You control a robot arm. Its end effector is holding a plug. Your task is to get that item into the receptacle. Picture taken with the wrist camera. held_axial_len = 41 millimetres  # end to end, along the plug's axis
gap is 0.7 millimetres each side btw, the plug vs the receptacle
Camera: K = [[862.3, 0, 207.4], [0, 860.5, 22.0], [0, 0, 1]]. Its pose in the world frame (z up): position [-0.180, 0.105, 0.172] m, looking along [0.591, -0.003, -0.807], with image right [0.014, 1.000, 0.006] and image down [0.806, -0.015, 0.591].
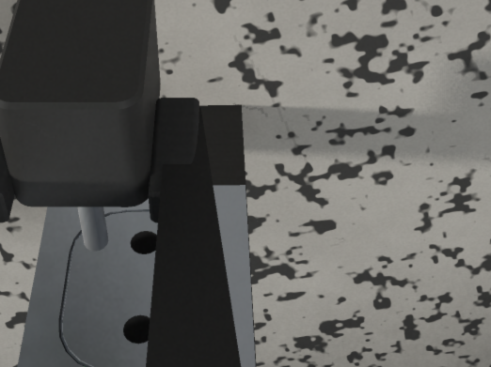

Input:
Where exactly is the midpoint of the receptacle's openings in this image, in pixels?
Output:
(142, 283)
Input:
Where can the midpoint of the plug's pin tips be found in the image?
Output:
(102, 199)
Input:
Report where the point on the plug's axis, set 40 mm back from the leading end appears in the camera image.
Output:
(78, 39)
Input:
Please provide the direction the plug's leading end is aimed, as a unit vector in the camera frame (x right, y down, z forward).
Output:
[0.02, 0.76, 0.65]
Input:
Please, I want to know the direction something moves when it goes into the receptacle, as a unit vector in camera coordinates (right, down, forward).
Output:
[0.02, 0.81, 0.59]
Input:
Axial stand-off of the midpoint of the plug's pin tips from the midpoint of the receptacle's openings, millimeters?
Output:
10 mm
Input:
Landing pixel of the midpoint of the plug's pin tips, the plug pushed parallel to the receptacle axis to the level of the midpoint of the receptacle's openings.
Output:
(106, 234)
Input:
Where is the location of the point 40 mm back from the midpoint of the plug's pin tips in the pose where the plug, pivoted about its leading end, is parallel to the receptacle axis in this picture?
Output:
(79, 28)
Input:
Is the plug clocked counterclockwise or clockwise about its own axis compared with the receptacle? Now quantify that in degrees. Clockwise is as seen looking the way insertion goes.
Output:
Clockwise, 1°
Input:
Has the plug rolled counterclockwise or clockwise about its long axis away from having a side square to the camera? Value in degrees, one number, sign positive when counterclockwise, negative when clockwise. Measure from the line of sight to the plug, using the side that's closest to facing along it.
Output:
-13
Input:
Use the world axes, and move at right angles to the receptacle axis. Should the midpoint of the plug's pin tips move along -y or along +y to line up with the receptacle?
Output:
+y
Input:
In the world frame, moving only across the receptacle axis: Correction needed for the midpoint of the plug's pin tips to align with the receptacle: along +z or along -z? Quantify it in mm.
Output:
+z, 11 mm
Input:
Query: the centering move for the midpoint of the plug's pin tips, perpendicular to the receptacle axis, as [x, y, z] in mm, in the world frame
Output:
[0.0, 7.5, 11.5]
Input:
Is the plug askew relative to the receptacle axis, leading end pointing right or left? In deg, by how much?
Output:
Right, 1°
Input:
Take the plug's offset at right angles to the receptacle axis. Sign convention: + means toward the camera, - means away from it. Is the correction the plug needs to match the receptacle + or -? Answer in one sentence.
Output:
The correction is +.
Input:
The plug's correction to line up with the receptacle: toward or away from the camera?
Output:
Toward
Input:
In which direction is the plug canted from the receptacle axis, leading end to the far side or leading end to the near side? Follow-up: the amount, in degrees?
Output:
Far side, 4°
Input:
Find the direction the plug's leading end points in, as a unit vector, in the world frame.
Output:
[1.00, 0.00, -0.07]
